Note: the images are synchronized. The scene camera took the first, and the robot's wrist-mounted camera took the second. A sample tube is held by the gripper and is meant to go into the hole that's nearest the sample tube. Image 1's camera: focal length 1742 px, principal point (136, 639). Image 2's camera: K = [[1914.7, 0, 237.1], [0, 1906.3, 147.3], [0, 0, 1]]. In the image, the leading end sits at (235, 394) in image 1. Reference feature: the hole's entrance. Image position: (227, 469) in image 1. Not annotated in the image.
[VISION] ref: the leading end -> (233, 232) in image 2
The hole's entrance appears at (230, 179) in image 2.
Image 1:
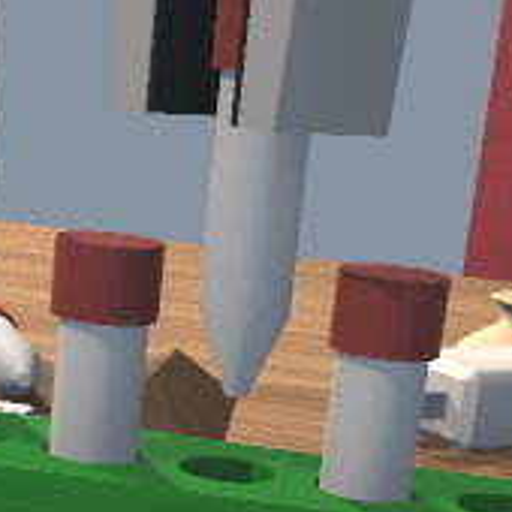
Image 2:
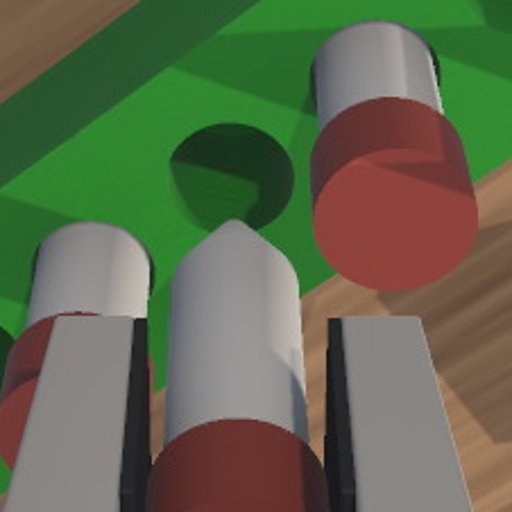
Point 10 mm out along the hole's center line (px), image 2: (229, 224)
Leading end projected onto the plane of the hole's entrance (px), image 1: (227, 468)
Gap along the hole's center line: 11 mm
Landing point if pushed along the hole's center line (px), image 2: (234, 183)
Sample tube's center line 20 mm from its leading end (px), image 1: (249, 255)
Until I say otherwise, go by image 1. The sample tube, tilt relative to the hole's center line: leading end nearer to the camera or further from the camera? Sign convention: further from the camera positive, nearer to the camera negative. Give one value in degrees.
-0.3
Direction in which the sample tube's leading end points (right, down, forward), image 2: [-0.01, -0.47, 0.88]
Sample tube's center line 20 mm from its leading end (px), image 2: (235, 334)
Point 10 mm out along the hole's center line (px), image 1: (234, 403)
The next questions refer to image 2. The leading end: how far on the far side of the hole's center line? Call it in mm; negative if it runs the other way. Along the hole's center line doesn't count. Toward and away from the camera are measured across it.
0
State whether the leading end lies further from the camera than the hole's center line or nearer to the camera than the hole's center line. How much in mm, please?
0 mm
